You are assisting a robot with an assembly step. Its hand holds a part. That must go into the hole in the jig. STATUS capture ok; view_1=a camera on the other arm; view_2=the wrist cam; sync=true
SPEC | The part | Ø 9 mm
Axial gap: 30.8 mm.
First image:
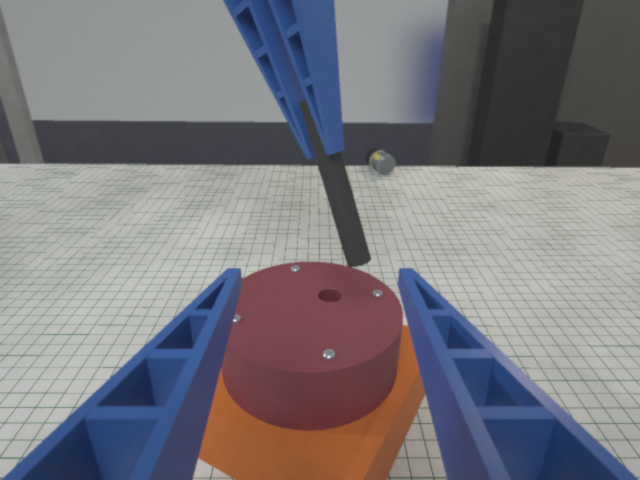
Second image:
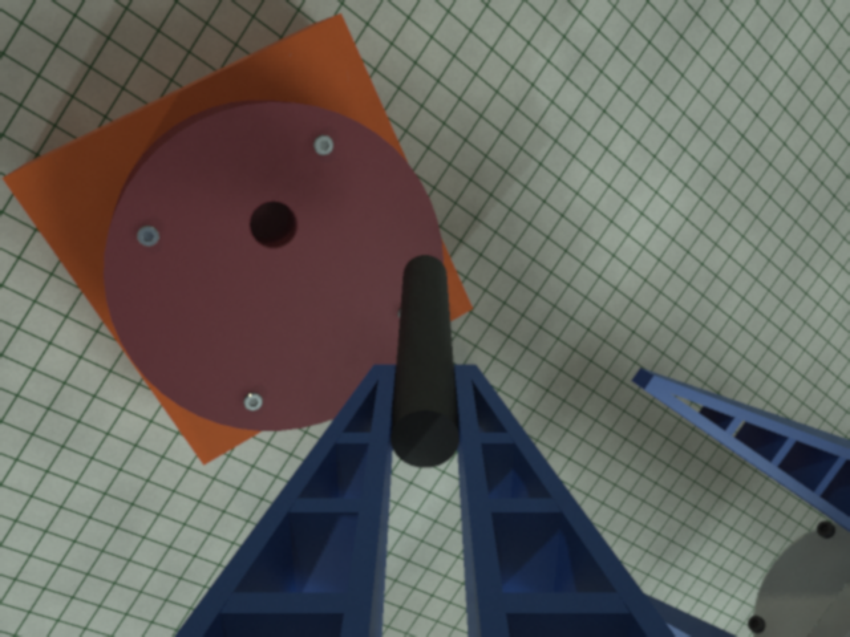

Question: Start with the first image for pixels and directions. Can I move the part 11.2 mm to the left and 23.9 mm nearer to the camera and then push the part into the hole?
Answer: Not yet. That move goes the wrong way. Tilt the part's rear end 18° to the right and 11° nearer to the camera, pivoting on its tip. Move the part 11.2 mm to the left and 23.9 mm further from the camera. Then guide it straight in.
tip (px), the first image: [359, 262]
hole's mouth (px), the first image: [330, 294]
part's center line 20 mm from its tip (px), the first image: [344, 210]
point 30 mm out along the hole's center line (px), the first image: [331, 234]
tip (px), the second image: [425, 275]
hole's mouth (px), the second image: [273, 224]
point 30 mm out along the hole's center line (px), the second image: [297, 251]
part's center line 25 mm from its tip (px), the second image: [425, 328]
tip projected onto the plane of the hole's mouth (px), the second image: [381, 246]
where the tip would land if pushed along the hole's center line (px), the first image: [355, 329]
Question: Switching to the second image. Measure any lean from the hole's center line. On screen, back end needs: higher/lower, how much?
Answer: Higher, 7°
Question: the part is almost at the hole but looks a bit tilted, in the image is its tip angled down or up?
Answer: its tip is angled up.
